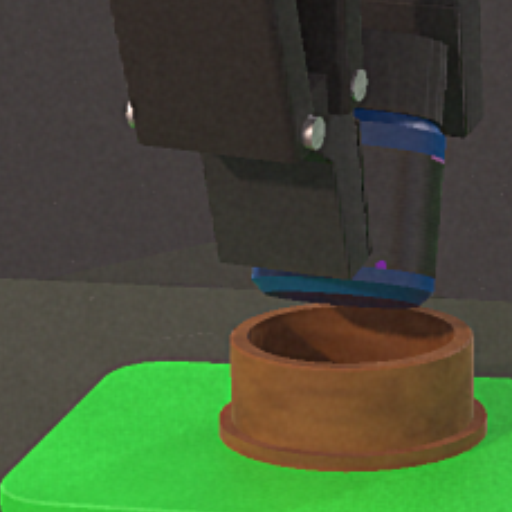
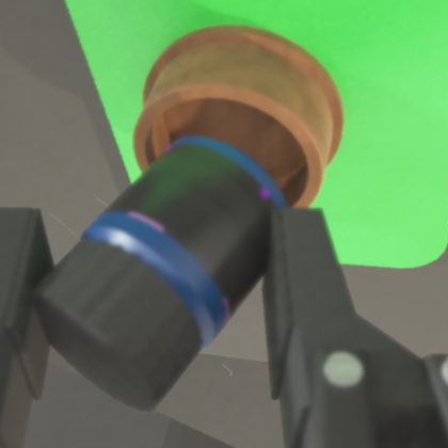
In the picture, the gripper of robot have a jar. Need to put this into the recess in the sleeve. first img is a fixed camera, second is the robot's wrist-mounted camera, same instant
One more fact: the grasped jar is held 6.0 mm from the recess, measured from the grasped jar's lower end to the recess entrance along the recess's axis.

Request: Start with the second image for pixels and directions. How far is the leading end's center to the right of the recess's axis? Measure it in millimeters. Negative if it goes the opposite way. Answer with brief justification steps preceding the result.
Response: Leading end at [231, 191], recess at [224, 165]
Gap along the axis ≈ 6.0 mm
Pushed straight in, it lands at [238, 169]
Its miss has a component of 14.0 px to the right
Scale that way ≈ 5.28 px/mm
Offset = 14.0 / 5.28 = 2.7 mm
So: +2.7
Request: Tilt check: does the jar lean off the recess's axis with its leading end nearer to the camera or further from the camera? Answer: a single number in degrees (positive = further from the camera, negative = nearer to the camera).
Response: -7
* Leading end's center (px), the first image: [341, 299]
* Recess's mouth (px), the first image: [350, 333]
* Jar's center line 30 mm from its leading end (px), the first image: [357, 104]
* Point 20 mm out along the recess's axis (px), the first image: [348, 206]
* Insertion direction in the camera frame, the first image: [0.04, 0.97, 0.25]
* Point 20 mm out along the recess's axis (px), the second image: [198, 245]
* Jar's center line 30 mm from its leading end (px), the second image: [128, 308]
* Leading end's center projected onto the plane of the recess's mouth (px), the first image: [342, 337]
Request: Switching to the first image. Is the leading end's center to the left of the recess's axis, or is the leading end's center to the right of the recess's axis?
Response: Left
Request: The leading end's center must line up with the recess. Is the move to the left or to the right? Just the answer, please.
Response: Right
